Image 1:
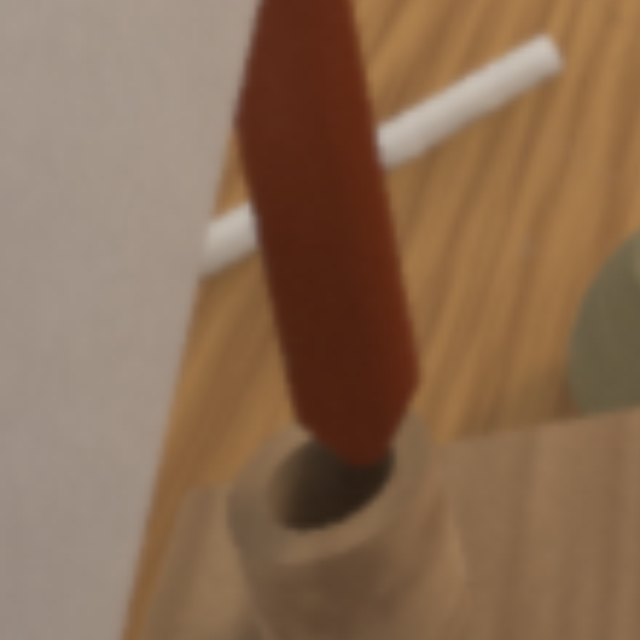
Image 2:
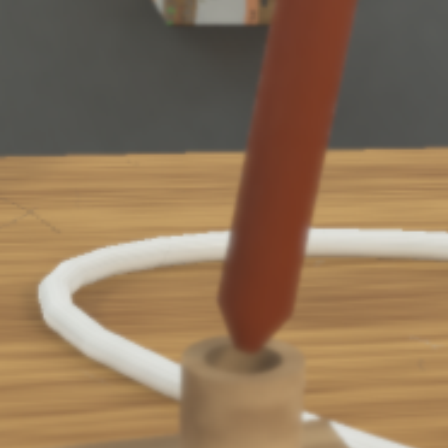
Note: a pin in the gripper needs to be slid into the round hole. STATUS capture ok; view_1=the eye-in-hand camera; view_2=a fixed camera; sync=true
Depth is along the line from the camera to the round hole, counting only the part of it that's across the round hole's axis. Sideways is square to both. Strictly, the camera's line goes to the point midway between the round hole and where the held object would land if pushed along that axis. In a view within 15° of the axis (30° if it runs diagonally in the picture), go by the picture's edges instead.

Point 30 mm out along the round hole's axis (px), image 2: (255, 37)
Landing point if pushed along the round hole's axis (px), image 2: (245, 370)
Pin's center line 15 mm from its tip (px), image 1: (326, 228)
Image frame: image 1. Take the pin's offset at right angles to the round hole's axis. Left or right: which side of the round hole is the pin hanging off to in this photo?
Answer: right
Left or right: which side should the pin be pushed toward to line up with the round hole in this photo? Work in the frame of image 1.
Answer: left
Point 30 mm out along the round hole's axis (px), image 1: (213, 71)
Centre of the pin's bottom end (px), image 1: (369, 451)
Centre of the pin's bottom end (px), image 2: (246, 348)
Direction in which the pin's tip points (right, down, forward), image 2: [-0.22, 0.94, 0.27]
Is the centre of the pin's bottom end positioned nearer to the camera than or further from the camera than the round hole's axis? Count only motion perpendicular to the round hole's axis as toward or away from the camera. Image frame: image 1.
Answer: Nearer
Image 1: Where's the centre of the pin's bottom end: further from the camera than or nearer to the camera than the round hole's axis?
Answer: Nearer
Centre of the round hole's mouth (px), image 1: (330, 476)
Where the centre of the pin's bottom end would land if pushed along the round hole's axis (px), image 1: (376, 477)
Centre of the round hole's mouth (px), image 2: (243, 358)
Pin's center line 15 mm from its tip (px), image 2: (278, 189)
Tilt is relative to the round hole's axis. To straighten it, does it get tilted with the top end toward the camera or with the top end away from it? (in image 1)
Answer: Top toward
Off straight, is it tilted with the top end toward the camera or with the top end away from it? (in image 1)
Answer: Top away
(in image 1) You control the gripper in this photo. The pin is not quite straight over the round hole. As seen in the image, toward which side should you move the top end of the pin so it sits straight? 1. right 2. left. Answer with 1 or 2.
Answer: 2
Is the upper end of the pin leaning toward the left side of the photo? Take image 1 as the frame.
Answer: No
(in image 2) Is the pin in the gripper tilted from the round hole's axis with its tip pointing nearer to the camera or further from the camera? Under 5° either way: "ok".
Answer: ok
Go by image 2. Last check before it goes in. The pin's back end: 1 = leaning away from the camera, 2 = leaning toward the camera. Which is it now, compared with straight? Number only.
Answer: 1
